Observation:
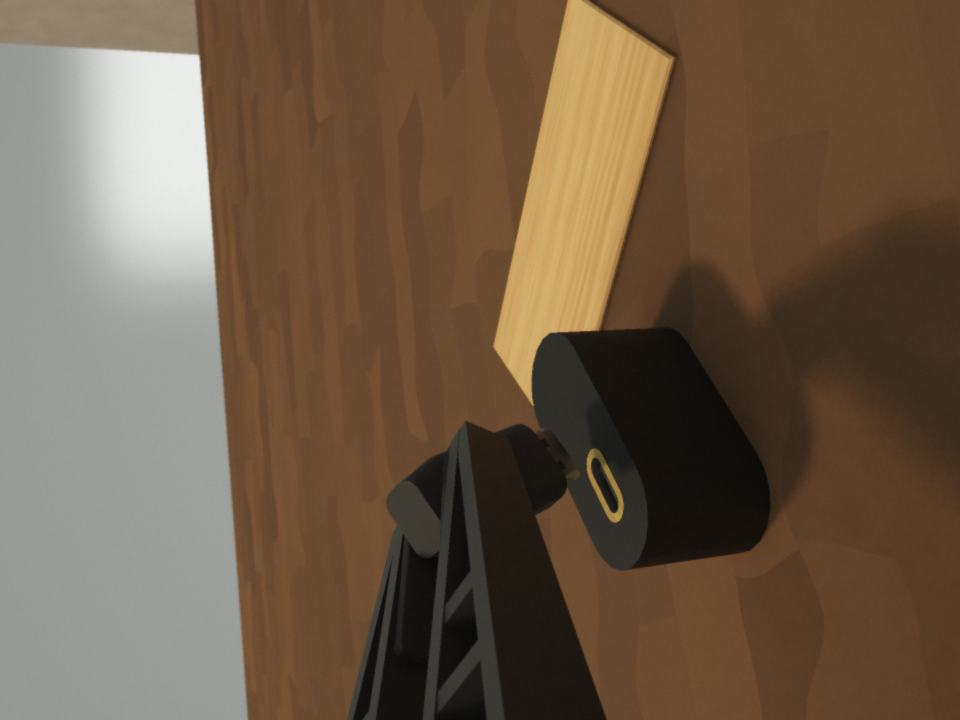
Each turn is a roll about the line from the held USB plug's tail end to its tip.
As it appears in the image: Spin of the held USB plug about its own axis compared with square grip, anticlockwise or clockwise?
Clockwise
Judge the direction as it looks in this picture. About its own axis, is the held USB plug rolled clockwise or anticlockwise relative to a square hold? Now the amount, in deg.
Clockwise, 11°
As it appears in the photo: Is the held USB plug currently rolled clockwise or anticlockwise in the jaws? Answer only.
Clockwise
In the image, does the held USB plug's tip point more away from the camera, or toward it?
Away
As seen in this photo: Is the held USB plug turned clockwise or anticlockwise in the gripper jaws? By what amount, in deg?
Clockwise, 11°
